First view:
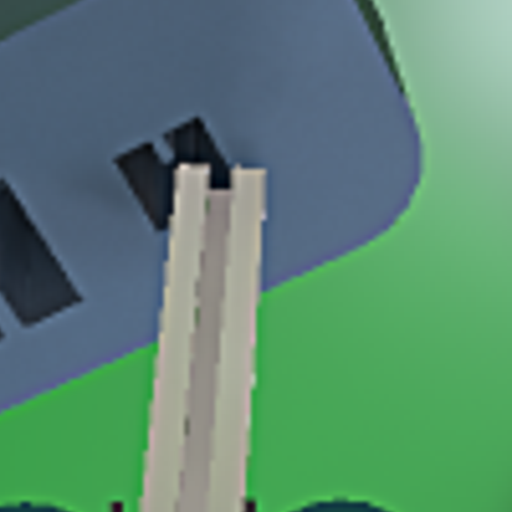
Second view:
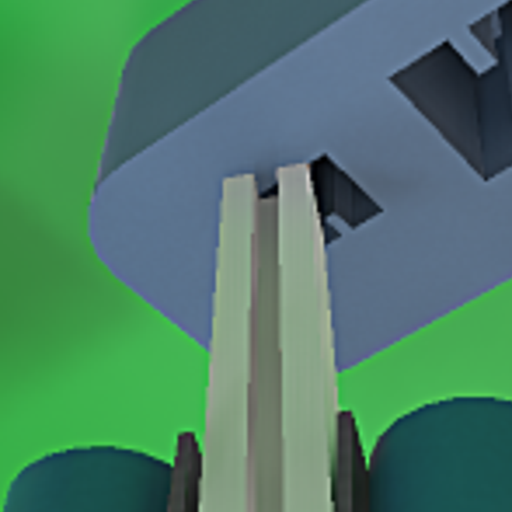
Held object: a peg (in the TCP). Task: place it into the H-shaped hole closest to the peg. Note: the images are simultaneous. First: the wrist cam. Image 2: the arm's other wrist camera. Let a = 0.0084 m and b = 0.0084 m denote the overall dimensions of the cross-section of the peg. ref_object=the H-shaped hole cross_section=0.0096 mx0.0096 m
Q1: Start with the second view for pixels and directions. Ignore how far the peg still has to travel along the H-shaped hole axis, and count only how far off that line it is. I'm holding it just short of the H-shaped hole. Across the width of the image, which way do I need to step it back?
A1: To the right.
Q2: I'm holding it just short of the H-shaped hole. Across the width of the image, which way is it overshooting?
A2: To the left.
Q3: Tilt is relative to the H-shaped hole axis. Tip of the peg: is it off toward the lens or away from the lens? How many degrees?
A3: Away from the lens, 16°
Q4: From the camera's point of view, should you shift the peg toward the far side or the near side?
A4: The far side
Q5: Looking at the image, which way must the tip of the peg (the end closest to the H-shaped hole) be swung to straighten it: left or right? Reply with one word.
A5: right
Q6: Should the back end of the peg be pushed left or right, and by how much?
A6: Left, 2°
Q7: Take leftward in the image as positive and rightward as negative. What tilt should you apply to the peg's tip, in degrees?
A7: -2°
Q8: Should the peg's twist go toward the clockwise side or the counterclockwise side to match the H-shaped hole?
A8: counterclockwise
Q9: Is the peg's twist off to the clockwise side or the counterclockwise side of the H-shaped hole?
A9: clockwise
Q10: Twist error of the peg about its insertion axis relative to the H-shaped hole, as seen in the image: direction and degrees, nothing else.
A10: clockwise 28°
